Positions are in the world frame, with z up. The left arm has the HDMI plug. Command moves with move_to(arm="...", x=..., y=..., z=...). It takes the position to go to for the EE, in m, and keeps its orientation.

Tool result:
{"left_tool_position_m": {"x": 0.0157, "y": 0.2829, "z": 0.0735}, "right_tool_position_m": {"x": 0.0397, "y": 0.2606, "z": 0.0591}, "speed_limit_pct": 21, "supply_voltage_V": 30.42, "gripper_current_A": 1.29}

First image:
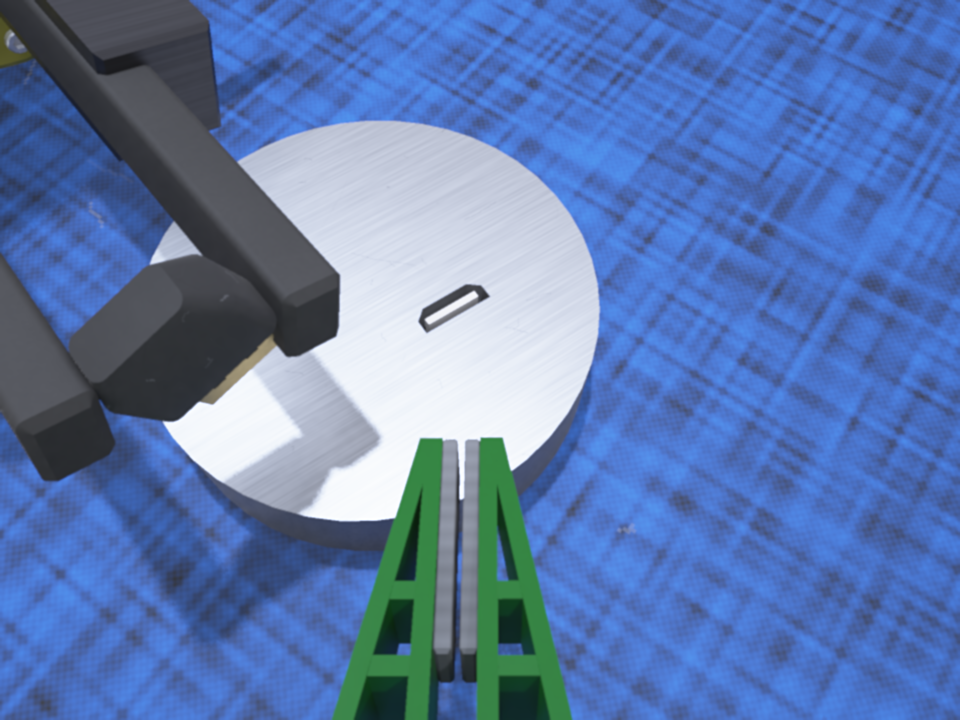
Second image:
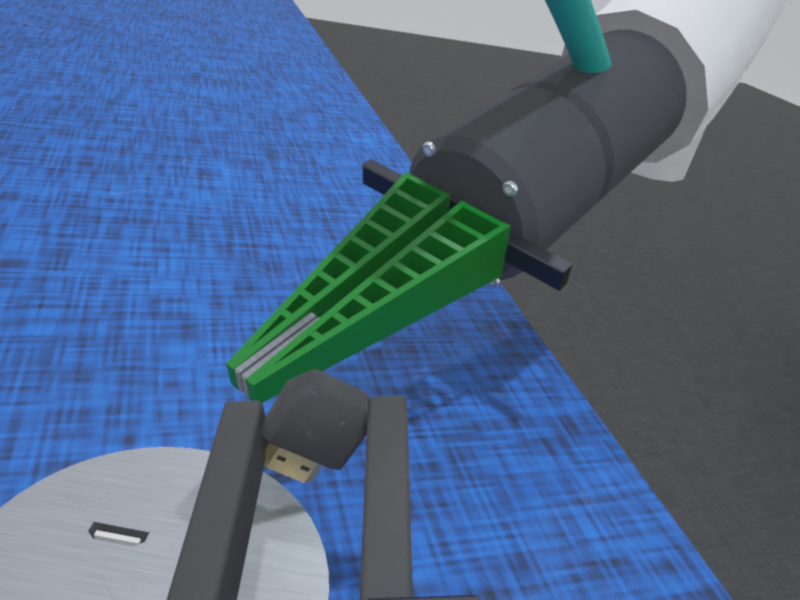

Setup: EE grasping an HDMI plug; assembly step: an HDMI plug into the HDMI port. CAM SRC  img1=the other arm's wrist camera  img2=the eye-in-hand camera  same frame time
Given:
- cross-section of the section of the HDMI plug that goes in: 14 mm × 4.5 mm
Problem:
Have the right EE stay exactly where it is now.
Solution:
move_to(arm="right", x=0.0397, y=0.2606, z=0.0591)
